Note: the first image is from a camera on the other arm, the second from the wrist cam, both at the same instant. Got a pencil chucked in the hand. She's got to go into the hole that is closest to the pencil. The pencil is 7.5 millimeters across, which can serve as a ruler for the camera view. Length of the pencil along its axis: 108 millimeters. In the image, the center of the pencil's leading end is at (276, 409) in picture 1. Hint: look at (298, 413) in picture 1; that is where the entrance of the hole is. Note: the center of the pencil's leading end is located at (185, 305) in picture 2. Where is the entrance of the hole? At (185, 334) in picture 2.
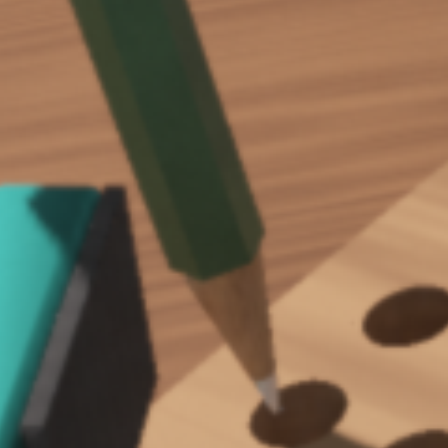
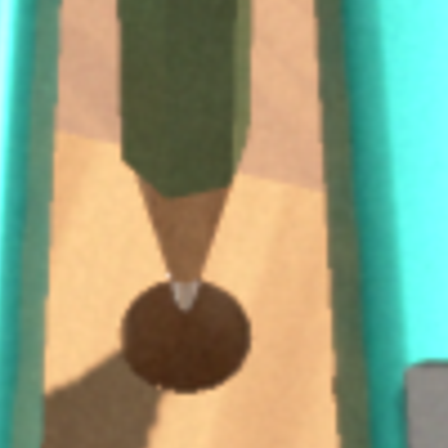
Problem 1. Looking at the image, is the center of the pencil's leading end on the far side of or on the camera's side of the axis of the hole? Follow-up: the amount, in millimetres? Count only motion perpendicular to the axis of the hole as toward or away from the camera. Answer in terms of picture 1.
1.3 mm to the far side
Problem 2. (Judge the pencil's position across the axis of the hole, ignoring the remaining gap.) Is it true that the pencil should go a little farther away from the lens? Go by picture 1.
No
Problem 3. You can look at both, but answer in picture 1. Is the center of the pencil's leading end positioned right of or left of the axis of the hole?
Left
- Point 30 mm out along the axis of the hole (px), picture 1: (180, 82)
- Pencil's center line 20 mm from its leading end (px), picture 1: (198, 198)
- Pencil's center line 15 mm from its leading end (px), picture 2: (185, 150)
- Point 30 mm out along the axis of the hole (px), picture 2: (186, 4)
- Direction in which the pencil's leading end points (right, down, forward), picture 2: [0.00, 0.78, 0.63]
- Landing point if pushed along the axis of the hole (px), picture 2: (185, 306)
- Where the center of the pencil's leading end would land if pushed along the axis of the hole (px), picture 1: (276, 410)
